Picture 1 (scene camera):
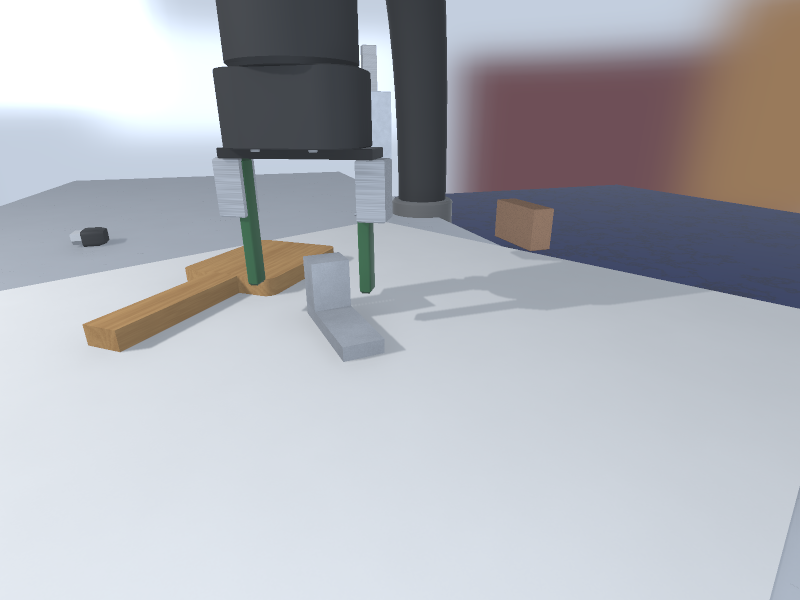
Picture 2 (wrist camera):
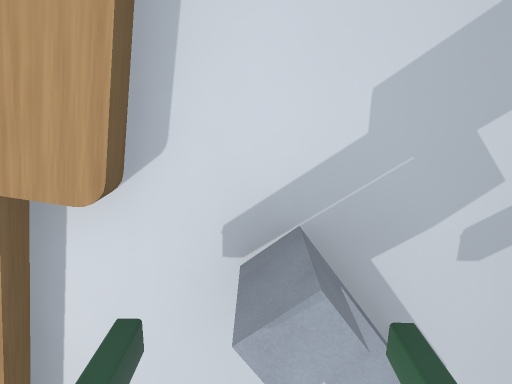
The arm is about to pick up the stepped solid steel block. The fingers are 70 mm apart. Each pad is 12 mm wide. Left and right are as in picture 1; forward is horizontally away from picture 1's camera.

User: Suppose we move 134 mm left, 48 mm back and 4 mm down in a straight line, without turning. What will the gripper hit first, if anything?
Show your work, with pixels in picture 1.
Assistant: Path of the gripper's tip: (311, 287) to (58, 322)
Height above the table: 23 mm to 20 mm
Nothing is in the way.
Answer: Nothing
